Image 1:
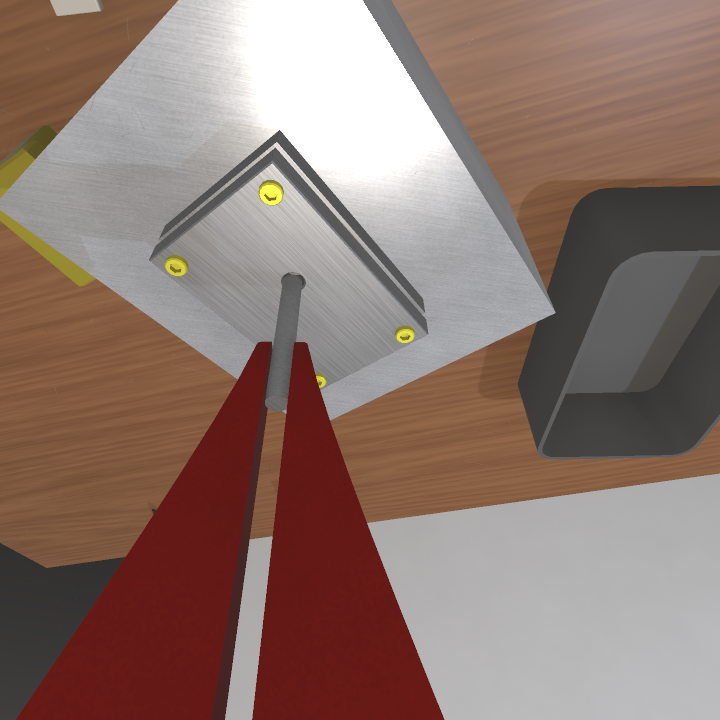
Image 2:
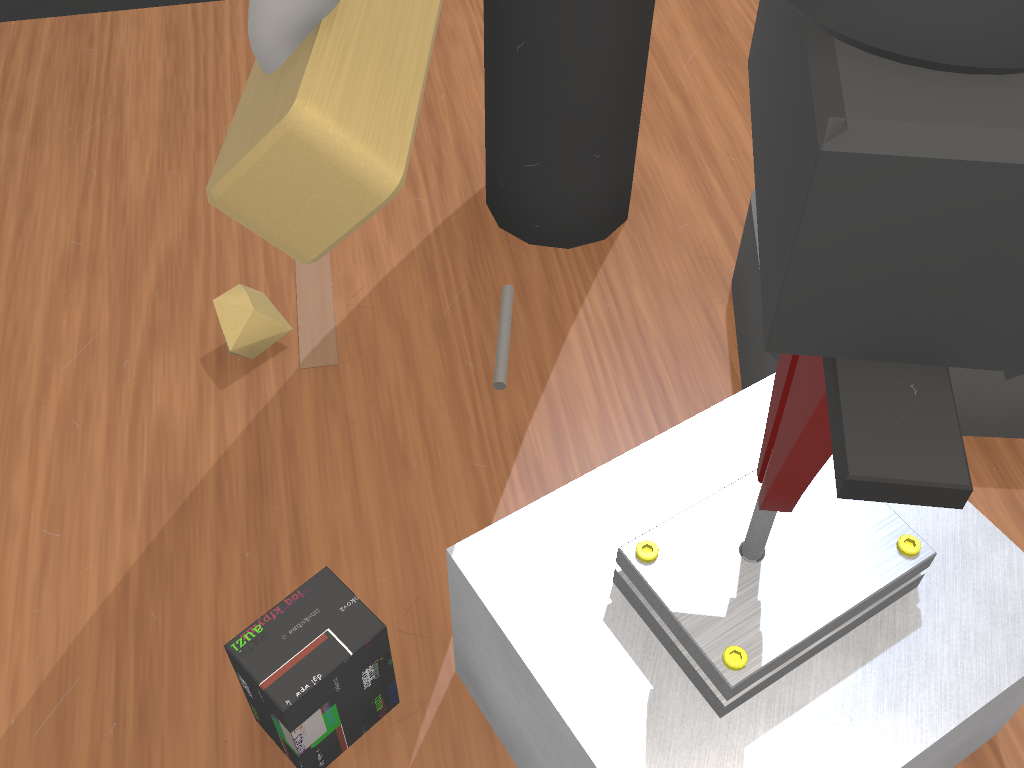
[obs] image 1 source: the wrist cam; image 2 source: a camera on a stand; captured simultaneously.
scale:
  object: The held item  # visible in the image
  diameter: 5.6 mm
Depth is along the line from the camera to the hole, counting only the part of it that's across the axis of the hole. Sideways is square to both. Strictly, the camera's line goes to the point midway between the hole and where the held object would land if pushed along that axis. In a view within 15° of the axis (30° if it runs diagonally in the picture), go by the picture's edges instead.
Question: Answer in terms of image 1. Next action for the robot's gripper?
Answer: It's lined up and straight, so guide it straight in.
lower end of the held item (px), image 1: (292, 282)
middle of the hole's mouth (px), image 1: (293, 282)
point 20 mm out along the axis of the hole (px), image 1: (287, 329)
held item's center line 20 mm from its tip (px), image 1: (286, 329)
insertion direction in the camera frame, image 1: [-0.01, -0.72, 0.69]
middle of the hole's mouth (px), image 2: (752, 551)
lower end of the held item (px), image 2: (752, 551)
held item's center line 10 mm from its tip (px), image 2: (758, 531)
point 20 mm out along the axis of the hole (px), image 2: (766, 509)
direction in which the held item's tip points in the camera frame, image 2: [0.00, 0.65, 0.76]
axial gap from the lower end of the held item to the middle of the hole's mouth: 0.2 mm
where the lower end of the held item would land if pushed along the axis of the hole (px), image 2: (752, 551)
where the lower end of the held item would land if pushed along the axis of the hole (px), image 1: (292, 282)
